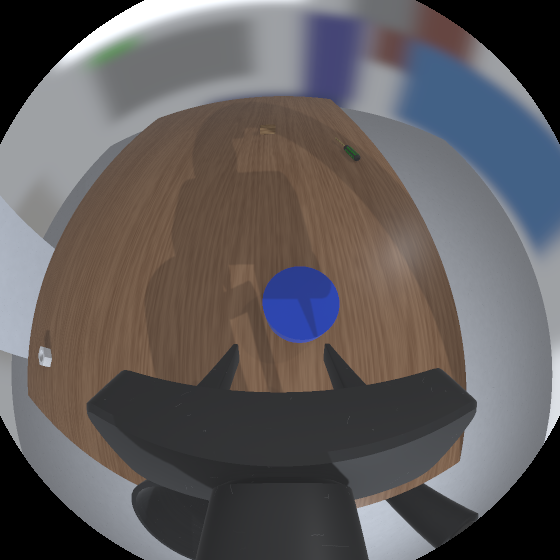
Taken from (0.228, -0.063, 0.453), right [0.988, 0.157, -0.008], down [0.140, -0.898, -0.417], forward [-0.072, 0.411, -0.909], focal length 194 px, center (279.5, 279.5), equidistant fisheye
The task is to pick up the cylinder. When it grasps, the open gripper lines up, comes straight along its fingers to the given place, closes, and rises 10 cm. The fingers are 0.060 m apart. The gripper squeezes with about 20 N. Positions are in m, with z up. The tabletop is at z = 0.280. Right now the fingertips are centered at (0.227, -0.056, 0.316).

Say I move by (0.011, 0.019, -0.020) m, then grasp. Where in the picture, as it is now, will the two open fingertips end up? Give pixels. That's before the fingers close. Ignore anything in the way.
(261, 334) and (333, 332)

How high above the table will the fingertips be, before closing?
0.015 m

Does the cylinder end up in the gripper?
No

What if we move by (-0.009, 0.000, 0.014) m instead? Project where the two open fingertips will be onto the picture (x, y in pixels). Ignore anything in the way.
(220, 347) and (314, 348)

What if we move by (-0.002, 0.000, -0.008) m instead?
(239, 352) and (319, 352)
